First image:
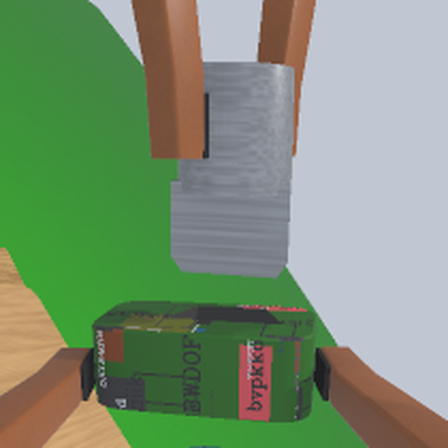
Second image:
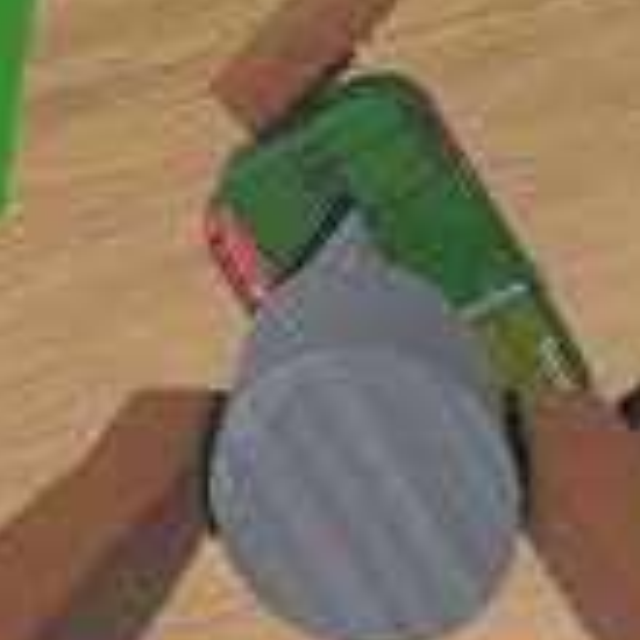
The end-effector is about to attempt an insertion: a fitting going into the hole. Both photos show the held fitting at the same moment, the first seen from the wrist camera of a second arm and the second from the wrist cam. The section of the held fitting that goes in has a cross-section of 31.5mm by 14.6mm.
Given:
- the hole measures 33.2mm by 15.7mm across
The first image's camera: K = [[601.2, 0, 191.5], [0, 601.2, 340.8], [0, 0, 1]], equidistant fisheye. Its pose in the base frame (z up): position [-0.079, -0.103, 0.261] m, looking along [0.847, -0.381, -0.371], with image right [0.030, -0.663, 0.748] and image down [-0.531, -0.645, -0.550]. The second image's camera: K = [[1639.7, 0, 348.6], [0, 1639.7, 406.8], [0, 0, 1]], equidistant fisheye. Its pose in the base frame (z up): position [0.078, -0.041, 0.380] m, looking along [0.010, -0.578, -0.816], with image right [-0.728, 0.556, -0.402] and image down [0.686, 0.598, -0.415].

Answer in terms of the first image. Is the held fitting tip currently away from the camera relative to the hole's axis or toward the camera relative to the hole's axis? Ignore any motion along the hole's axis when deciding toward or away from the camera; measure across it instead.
Toward
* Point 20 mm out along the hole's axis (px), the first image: [227, 244]
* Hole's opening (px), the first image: [227, 313]
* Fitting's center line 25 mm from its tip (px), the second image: [366, 400]
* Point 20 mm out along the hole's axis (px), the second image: [357, 375]
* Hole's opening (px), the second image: [361, 324]
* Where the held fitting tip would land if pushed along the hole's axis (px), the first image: [232, 316]
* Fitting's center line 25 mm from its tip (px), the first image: [234, 179]
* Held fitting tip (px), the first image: [232, 269]
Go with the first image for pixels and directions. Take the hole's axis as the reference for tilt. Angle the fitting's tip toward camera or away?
toward
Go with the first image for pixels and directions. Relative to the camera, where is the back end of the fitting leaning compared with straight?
Toward the camera
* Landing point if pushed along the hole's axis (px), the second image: [368, 305]
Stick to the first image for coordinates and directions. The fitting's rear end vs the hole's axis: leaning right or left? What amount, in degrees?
Right, 1°
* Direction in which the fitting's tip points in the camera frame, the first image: [-0.01, 0.94, 0.34]
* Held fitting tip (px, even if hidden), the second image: [366, 336]
